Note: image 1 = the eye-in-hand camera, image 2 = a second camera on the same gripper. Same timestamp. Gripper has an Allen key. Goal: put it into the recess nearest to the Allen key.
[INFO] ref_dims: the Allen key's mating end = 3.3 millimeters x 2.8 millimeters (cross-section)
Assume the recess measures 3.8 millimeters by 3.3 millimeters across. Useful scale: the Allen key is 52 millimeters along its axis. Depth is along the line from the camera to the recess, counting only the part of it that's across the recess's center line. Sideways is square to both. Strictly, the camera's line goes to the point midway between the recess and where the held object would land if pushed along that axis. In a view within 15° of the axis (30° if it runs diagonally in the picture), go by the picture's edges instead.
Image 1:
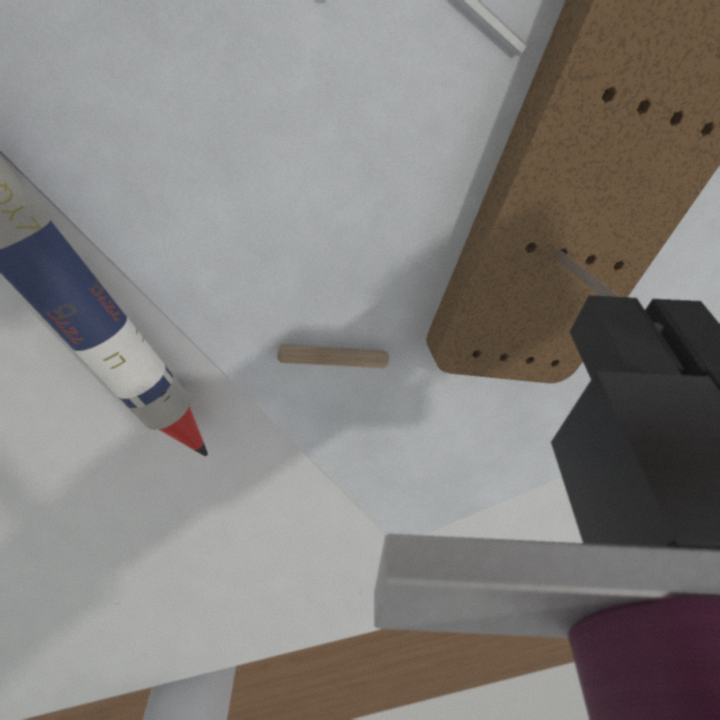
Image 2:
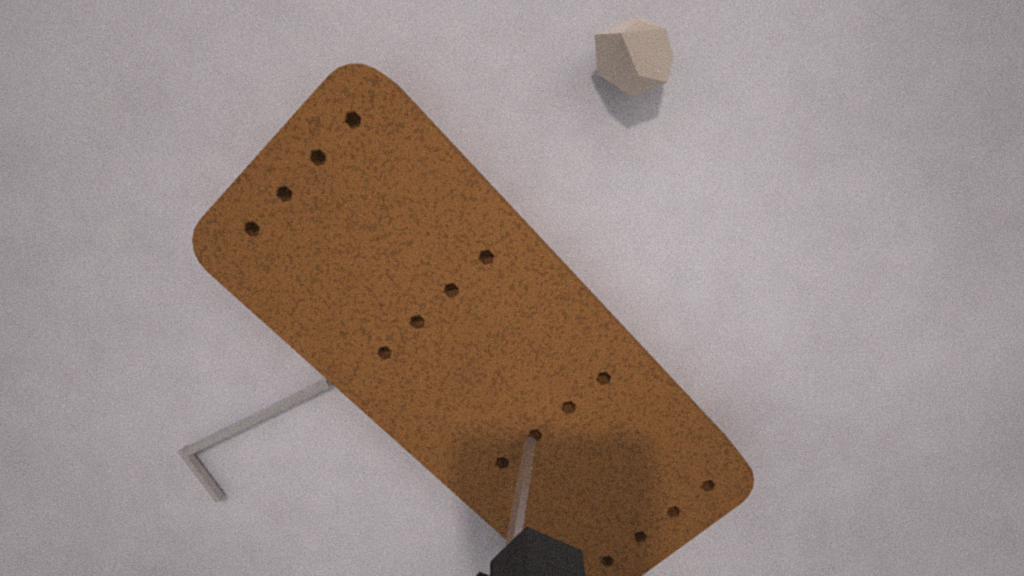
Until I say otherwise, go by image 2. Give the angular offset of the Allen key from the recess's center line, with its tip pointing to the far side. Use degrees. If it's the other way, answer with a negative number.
-3
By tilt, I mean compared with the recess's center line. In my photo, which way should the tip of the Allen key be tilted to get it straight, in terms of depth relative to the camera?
Away from the camera
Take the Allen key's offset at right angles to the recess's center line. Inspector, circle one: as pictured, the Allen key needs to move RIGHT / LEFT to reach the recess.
Right
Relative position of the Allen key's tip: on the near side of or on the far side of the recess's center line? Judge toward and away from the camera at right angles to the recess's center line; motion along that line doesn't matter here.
far side
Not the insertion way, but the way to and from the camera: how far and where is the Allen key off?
1.1 mm too far from the camera
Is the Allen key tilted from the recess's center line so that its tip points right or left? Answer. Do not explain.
right
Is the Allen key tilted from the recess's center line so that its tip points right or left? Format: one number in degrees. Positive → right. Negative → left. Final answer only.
7
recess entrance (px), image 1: (561, 254)
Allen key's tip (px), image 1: (558, 254)
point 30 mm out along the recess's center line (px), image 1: (620, 300)
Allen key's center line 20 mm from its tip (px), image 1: (588, 278)
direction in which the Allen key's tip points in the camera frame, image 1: [-0.05, -0.56, 0.83]
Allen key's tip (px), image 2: (530, 441)
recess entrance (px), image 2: (535, 436)
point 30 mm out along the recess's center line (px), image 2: (540, 516)
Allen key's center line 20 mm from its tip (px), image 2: (521, 494)
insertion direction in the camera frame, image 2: [0.01, -0.24, 0.97]
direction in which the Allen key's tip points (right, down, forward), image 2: [0.13, -0.30, 0.95]
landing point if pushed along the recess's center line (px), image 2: (530, 440)
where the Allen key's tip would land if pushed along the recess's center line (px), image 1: (557, 253)
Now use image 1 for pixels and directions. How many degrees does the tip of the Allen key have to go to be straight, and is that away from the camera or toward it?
8°, toward the camera
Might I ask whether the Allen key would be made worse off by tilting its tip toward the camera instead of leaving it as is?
No
